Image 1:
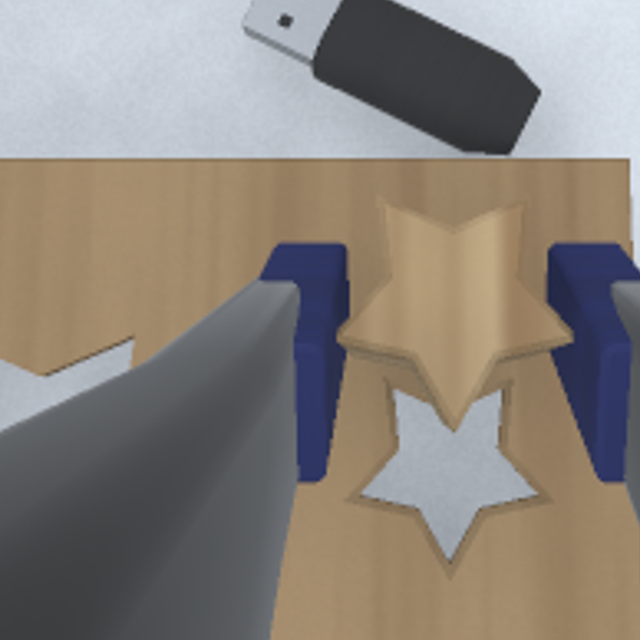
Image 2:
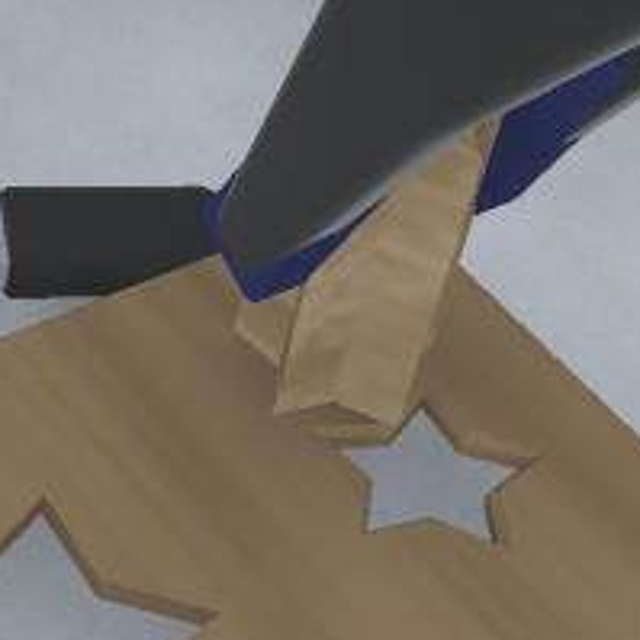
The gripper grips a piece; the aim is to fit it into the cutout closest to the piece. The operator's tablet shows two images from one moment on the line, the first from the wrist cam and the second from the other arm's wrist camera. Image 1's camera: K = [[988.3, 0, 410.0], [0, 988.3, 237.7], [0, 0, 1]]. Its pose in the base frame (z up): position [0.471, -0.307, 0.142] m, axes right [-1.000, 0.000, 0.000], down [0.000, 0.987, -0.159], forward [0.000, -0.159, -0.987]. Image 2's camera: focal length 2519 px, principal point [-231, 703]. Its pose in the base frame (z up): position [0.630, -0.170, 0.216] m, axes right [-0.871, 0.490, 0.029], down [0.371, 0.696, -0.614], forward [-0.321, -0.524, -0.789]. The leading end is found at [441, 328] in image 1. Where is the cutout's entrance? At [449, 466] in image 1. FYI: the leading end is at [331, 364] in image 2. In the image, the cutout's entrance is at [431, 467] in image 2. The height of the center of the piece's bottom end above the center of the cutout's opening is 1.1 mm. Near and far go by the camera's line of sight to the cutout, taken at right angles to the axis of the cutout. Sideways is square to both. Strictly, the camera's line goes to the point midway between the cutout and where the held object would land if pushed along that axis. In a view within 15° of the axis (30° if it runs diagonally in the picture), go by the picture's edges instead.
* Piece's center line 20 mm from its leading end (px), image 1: [446, 316]
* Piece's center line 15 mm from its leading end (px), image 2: [359, 266]
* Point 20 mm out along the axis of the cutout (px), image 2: [476, 335]
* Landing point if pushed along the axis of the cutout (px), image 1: [440, 329]

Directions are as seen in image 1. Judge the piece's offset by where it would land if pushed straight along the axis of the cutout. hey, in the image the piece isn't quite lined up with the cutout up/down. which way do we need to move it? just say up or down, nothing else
down
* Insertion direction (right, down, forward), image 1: [0.00, 0.16, 0.99]
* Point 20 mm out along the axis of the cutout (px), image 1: [456, 479]
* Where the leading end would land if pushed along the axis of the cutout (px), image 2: [329, 372]

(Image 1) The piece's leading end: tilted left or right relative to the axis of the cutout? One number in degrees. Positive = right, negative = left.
0.0
